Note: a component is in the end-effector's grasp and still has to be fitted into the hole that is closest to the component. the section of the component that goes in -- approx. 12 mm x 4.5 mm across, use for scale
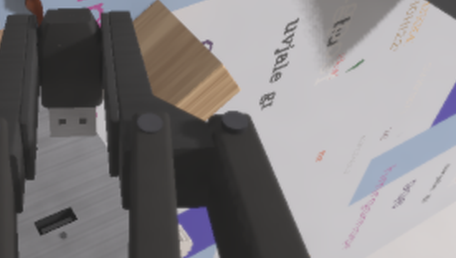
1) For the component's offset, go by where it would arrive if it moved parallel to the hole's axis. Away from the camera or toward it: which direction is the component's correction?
Toward the camera.
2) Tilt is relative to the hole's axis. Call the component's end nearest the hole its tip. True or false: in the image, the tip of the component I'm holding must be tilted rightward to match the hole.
False
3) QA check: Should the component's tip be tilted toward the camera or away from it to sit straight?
The tip should be tilted 3° away from the camera.
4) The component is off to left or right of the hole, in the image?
Right
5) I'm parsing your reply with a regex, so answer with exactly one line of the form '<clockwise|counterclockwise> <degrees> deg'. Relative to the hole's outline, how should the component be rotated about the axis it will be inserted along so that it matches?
counterclockwise 27 deg
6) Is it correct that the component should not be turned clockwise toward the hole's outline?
Yes
